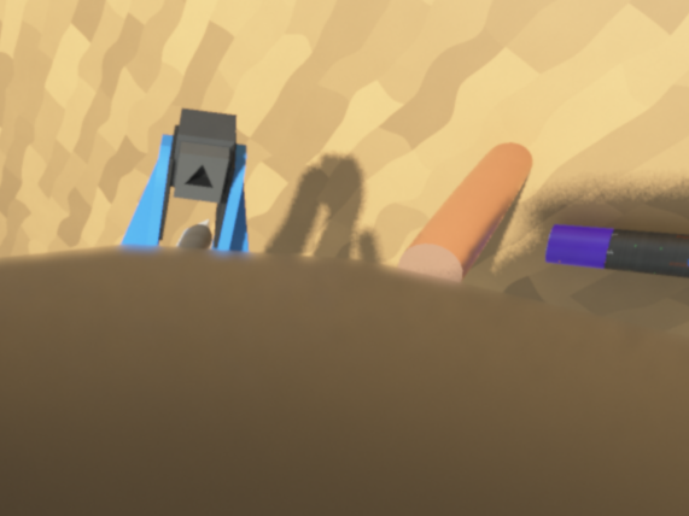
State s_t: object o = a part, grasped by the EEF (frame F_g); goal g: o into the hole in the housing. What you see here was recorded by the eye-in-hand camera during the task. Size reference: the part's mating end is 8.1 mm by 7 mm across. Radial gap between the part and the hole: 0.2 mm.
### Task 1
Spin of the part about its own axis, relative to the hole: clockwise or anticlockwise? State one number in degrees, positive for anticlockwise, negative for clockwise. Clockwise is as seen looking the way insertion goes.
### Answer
-18
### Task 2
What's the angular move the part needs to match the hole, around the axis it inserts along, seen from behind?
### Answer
18 degrees counterclockwise
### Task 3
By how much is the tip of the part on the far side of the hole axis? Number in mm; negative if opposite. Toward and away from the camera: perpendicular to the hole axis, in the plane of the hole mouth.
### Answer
+0.4
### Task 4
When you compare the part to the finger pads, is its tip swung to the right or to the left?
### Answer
right
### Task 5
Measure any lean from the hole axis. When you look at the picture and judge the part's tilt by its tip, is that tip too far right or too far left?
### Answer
The tip is too far right.
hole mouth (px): (200, 178)
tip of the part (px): (201, 230)
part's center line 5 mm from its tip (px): (196, 240)
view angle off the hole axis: 34°
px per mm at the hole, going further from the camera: 2.9
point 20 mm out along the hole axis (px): (195, 220)
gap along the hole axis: 23.6 mm
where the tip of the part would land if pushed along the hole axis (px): (206, 180)
